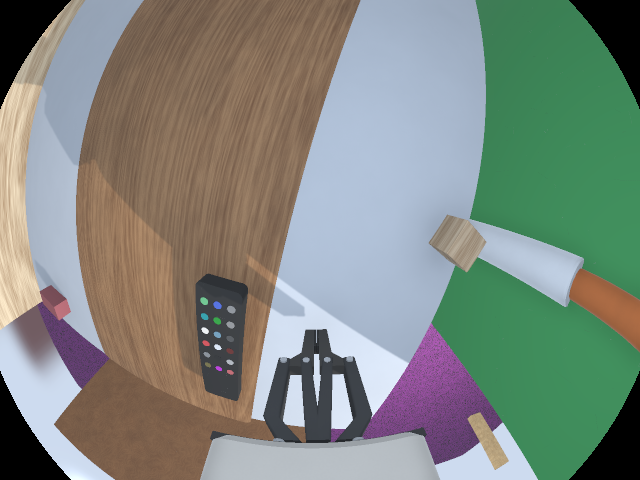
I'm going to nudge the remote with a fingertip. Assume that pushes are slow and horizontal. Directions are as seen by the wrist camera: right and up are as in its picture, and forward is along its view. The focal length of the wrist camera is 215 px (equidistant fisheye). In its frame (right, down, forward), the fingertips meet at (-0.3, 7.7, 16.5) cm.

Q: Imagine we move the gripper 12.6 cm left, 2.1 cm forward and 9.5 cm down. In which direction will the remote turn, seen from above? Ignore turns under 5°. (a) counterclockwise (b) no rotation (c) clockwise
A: c

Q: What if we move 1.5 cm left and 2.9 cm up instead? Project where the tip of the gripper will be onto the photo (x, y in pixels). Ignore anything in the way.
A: (297, 300)

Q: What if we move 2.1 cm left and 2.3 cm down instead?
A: (292, 356)
